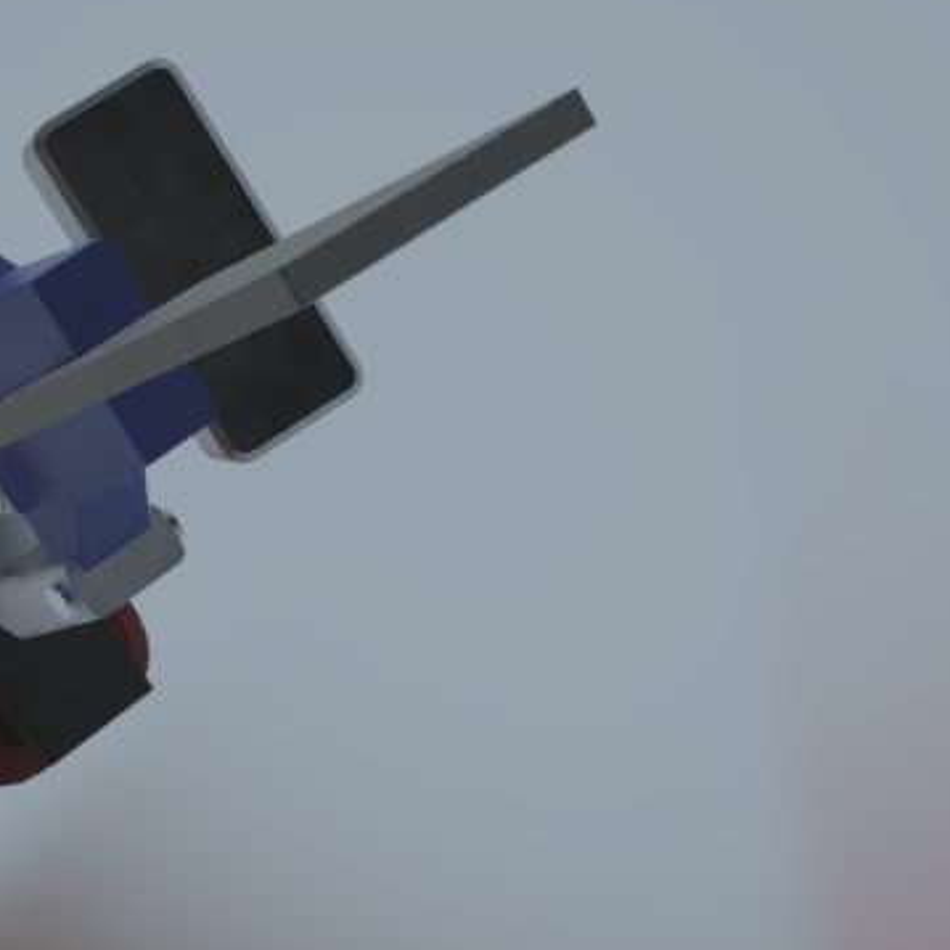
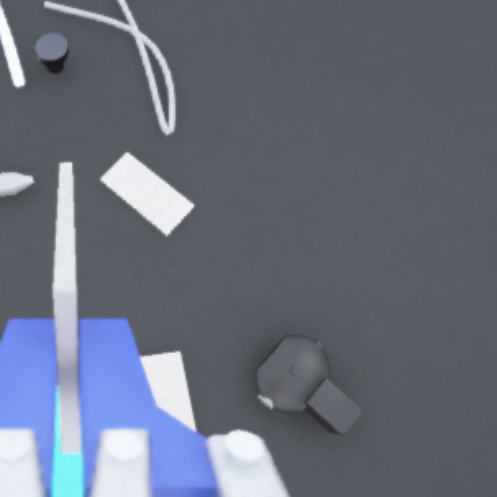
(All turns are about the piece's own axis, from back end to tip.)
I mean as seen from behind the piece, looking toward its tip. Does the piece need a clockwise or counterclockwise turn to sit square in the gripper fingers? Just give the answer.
Clockwise
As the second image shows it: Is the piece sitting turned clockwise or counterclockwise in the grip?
Counterclockwise
